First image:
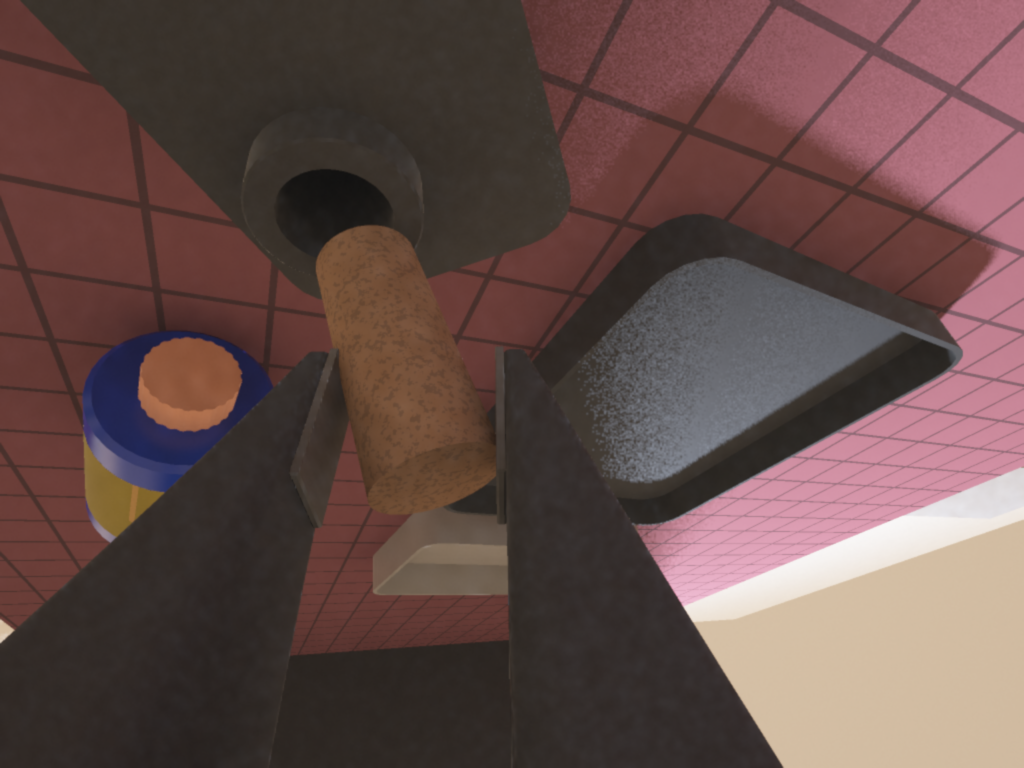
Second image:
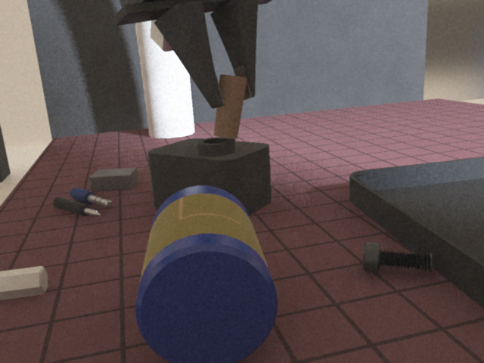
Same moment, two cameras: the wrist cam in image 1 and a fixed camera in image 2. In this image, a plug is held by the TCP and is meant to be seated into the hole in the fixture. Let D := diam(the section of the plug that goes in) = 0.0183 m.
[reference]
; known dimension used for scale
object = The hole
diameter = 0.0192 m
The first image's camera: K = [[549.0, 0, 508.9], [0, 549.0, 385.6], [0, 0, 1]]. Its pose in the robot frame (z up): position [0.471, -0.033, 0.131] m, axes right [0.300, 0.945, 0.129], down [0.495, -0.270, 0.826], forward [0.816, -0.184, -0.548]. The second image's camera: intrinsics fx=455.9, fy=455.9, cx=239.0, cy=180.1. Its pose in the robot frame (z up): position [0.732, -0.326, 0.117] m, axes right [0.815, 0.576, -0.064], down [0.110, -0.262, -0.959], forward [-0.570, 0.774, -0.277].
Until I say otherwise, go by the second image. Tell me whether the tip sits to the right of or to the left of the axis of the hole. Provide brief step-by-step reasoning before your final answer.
Tip at [225, 137], hole at [215, 140]
Gap along the axis ≈ 3.1 mm
Pushed straight in, it lands at [225, 141]
Its miss has a component of 9.9 px right
Scale that way ≈ 1.37 px/mm
Offset = 9.9 / 1.37 = 7.2 mm
So: right
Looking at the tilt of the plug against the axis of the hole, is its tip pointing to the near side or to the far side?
near side
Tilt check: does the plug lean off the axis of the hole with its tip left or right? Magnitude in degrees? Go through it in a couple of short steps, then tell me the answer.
Tip at [225, 137]
30 mm back along its center line: [231, 95]
If it were straight, that would be at [222, 95]
The difference has a component of 8.8 px right
At about 1.41 px/mm, that's 8.8 / 1.41 = 6.2 mm
Its back end leans asin(6.2 / 30) = 12° that way, so its tip points left
So: left, 12 deg
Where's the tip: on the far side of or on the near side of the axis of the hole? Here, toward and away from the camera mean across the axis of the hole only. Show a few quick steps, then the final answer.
The second image: tip at [225, 137], hole at [215, 140]
The first image: tip at [366, 265], hole at [336, 219]
Let g be the gap along the axis, d the offset away from the second image's camera, and s the offset to the right in the second image
s ≈ 7.2 mm
In the second image it looks 2.1 mm out along the axis: 0.98 g + 0.19 d = 2.1
In the first image it looks 6.9 mm out along the axis: 0.64 g - 0.74 d + 0.22 s = 6.9
Solving: g = 3.0 mm, d = -4.6 mm
So: near side
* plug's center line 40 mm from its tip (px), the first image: [432, 460]
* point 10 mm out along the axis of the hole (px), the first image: [333, 262]
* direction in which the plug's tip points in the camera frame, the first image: [-0.36, -0.79, 0.50]
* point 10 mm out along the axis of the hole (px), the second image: [214, 127]
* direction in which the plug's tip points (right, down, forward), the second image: [-0.14, 0.98, 0.16]
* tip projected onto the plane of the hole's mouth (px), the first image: [367, 253]
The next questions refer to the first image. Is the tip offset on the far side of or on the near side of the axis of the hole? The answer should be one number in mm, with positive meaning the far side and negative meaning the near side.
6.6
